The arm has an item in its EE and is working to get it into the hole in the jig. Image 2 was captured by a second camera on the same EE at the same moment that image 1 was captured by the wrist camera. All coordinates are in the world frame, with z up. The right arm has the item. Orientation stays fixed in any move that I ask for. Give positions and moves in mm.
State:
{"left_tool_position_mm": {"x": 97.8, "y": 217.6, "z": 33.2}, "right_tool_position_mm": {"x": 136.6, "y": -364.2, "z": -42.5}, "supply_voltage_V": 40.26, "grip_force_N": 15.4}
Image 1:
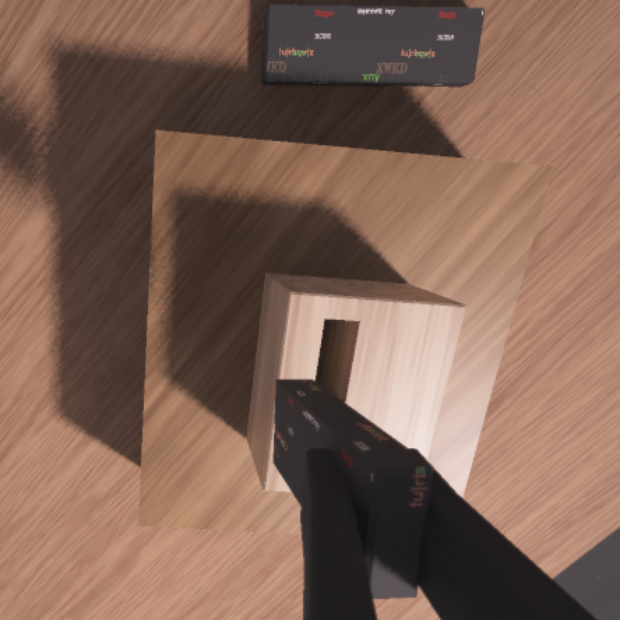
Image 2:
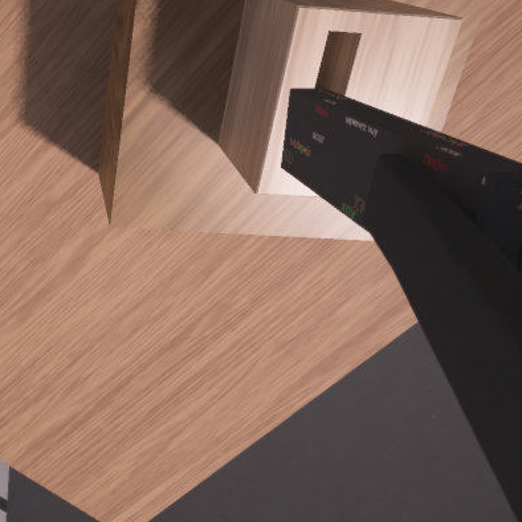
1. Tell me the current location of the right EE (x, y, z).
{"x": 136.6, "y": -364.2, "z": -42.5}

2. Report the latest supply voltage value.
40.26 V
